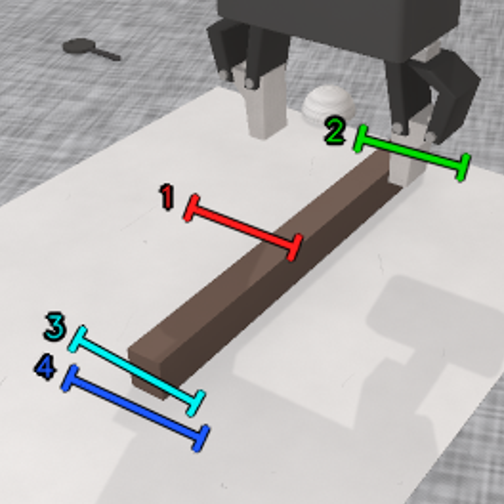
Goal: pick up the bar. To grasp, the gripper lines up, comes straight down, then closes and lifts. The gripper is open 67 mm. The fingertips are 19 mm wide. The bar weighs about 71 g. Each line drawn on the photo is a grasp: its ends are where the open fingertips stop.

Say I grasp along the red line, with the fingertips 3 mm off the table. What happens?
A finger hits the bar on the way in.
